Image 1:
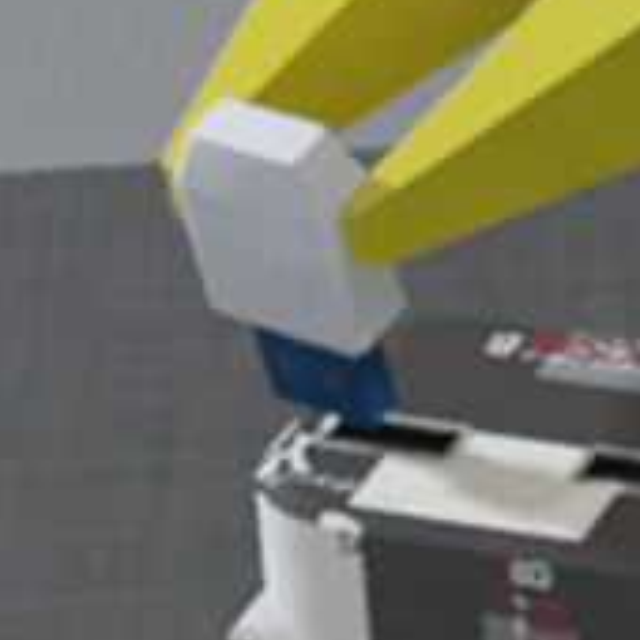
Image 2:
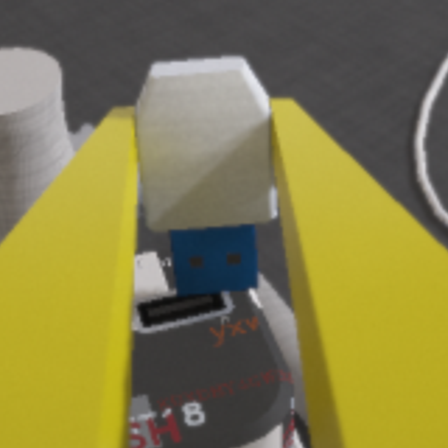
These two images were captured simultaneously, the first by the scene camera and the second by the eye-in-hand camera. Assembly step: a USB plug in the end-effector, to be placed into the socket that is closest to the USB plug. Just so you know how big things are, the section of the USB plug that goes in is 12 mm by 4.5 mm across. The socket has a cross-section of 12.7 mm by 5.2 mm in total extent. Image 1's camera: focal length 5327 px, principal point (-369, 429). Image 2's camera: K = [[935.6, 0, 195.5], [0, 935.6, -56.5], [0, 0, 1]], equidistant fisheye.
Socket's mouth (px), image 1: (393, 436)
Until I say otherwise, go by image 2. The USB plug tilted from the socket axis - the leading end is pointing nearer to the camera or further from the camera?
Nearer
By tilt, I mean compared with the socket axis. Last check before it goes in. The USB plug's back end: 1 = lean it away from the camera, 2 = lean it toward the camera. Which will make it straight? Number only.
2
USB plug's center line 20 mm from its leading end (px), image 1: (290, 245)
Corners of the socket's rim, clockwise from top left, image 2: (135, 303), (217, 284), (227, 308), (143, 329)
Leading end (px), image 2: (217, 285)
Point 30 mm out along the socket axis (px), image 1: (370, 156)
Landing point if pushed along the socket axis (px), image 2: (218, 298)
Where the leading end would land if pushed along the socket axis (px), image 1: (338, 426)
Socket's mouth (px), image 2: (181, 306)
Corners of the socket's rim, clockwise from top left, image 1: (342, 413), (465, 432), (444, 458), (320, 440)
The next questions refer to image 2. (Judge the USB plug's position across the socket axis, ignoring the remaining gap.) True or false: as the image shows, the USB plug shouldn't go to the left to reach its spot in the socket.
False
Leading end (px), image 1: (336, 400)
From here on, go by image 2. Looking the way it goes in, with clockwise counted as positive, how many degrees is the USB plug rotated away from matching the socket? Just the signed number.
+14
